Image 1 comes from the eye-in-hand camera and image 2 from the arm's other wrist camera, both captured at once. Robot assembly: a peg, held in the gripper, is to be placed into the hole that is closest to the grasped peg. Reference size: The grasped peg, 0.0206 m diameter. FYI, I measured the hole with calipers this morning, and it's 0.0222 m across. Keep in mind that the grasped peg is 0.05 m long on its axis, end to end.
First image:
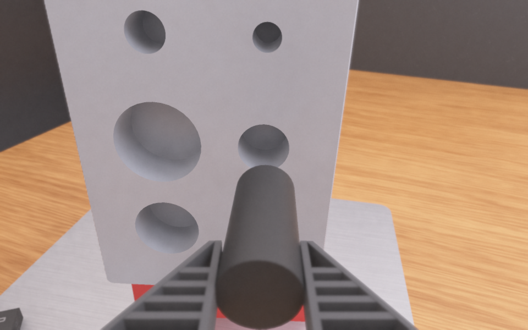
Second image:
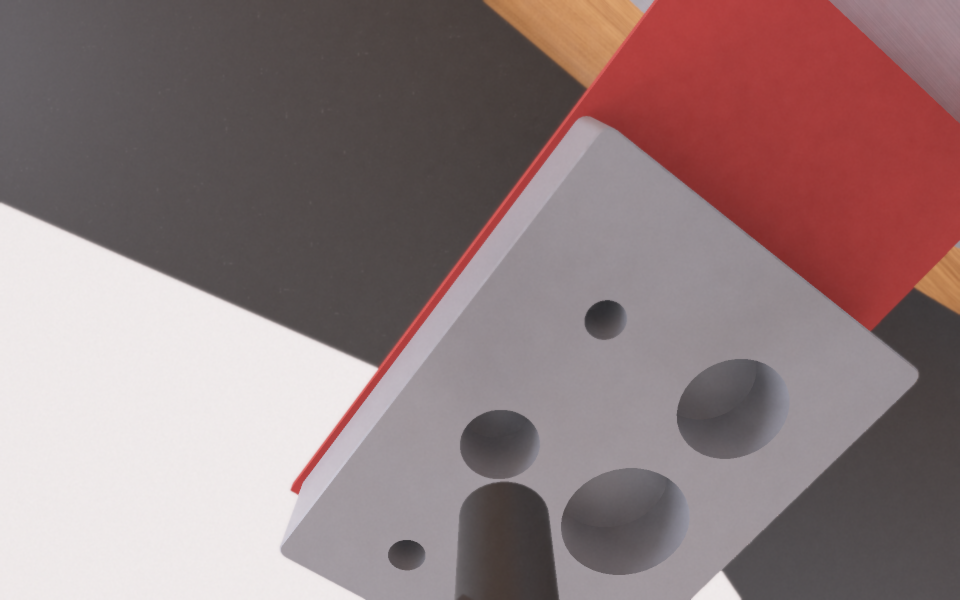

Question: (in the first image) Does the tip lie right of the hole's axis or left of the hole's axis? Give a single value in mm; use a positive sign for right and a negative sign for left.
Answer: 2

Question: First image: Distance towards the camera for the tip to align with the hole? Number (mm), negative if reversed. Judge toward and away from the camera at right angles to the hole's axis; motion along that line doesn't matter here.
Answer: 1

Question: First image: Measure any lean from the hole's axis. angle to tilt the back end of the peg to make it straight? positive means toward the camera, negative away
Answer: -4°

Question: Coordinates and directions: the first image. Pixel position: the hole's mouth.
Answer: x=263, y=148

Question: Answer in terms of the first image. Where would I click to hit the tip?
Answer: x=265, y=191

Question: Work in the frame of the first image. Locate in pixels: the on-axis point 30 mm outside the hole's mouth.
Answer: x=260, y=184

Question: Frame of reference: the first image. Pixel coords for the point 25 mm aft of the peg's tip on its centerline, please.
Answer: x=262, y=232

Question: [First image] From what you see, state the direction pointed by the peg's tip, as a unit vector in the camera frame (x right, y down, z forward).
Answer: [0.02, -0.41, 0.91]

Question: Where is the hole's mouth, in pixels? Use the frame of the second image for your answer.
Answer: x=499, y=445

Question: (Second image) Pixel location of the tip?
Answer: x=504, y=518

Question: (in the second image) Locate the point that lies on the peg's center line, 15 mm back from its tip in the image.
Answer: x=505, y=567

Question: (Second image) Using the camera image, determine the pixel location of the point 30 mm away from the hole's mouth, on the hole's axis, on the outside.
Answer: x=506, y=515

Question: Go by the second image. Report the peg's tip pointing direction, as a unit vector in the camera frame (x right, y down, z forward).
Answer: [0.01, -0.39, 0.92]

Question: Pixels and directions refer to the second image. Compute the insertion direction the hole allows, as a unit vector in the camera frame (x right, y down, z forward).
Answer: [-0.03, -0.34, 0.94]

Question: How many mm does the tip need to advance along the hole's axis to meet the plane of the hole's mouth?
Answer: 33 mm

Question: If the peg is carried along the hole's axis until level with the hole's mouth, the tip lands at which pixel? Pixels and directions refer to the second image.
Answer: x=496, y=439

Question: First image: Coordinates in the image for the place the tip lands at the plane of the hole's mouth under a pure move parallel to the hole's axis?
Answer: x=267, y=150
